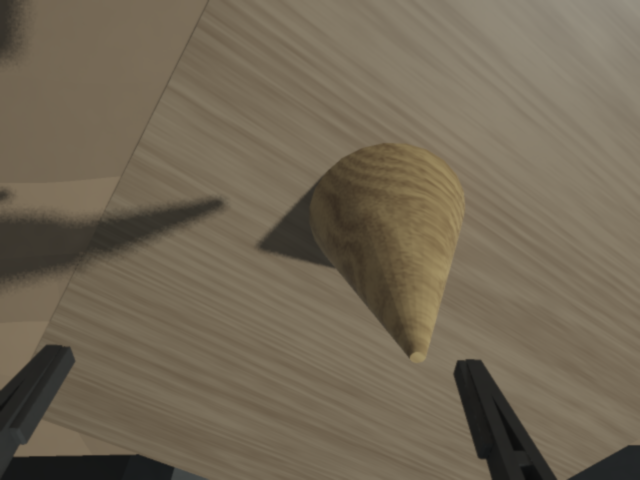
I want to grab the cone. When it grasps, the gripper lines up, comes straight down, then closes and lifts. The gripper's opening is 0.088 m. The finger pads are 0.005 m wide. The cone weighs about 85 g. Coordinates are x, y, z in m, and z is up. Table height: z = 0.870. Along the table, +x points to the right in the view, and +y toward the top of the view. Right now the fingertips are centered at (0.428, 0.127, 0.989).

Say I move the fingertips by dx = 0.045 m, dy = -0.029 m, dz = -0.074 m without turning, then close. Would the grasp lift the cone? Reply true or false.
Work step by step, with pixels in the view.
Open fingertips: (291, 265) and (510, 273)
Their height above the table: 0.045 m
Way in: clear.
The fingers overlap it by 0.045 m from their tips.
Width at the pads: 0.038 m
Once gripped, the pads press on it about 20° from head-on.
Weight: about 85 g
Center of mass: (392, 244), 0.002 m horizontally from the middle of where it's gripped
The pads can hold that.
Answer: true
